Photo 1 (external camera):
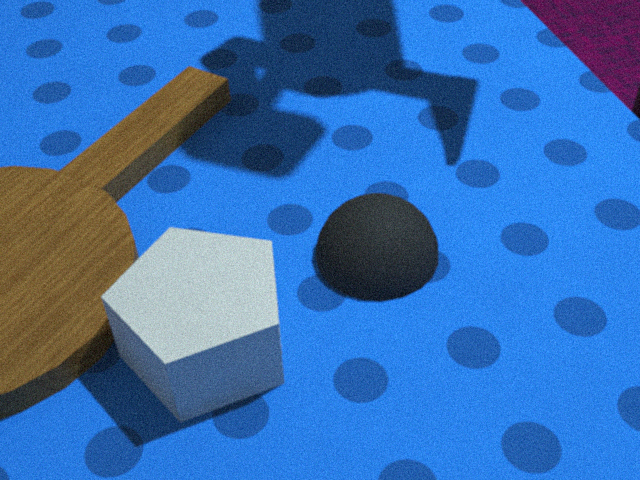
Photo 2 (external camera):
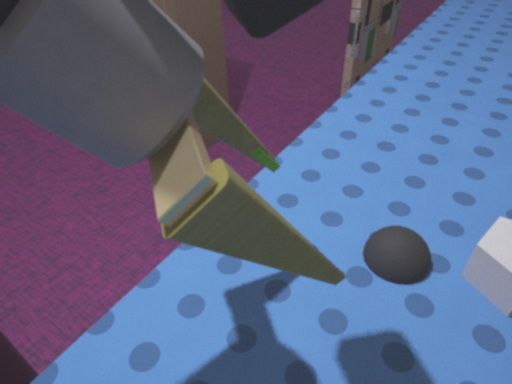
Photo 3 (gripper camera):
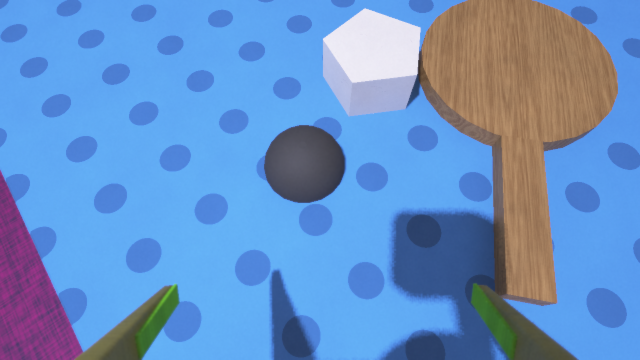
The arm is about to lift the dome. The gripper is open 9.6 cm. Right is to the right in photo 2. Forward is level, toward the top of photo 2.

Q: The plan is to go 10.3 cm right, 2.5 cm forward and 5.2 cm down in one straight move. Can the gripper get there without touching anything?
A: Yes
